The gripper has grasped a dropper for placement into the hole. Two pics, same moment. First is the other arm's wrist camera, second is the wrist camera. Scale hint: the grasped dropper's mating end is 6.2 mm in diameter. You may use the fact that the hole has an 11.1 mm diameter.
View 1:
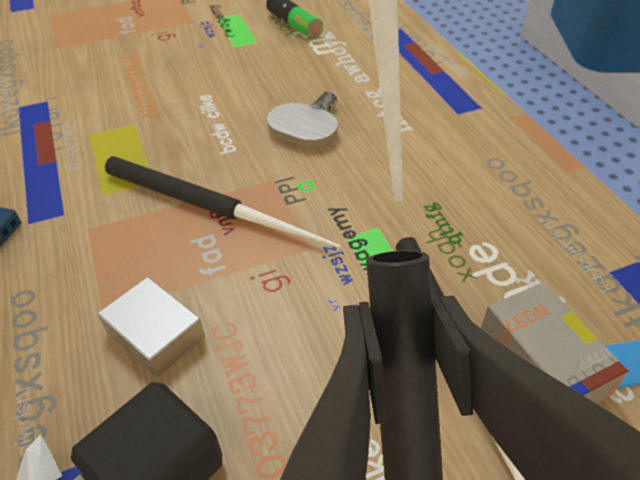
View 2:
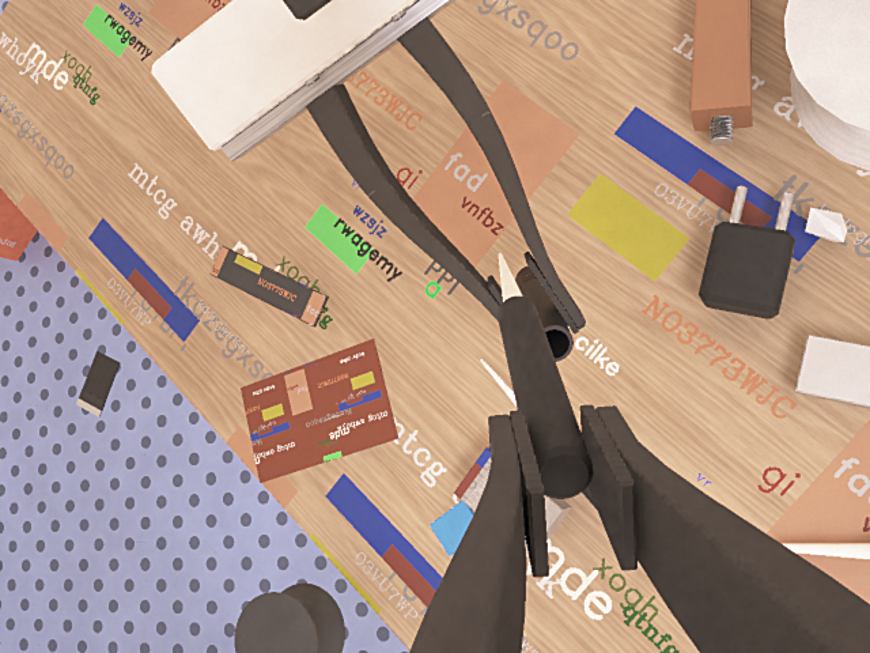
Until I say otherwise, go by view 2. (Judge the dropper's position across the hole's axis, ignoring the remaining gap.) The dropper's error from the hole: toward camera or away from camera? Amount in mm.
Toward camera, 41.8 mm.
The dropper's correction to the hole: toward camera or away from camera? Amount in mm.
Away from camera, 41.8 mm.
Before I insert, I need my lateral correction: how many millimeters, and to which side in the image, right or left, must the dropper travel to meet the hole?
7.9 mm, right
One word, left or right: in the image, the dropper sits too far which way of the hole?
left
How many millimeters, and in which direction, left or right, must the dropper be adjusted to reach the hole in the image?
7.9 mm, right
